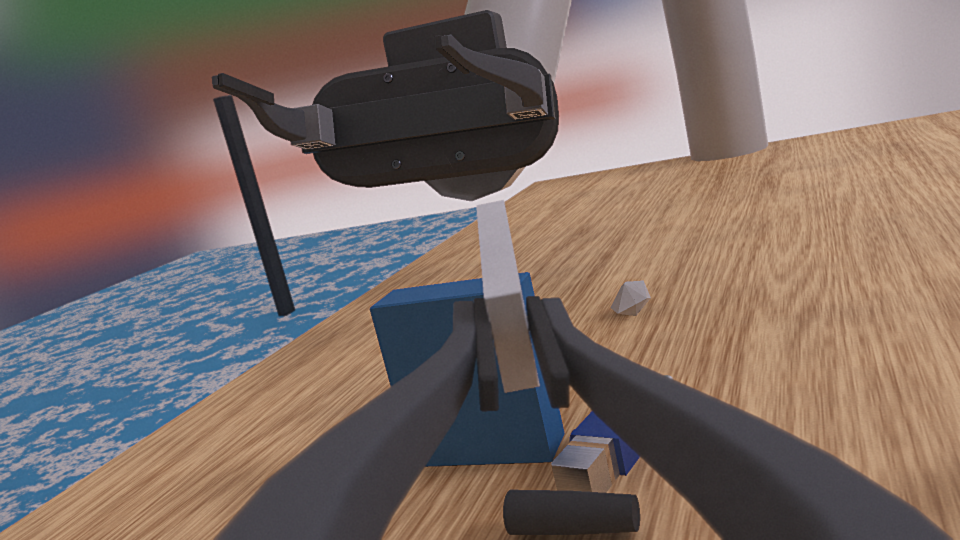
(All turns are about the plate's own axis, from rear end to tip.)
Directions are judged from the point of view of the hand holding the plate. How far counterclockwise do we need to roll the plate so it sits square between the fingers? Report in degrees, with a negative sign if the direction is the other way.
-10
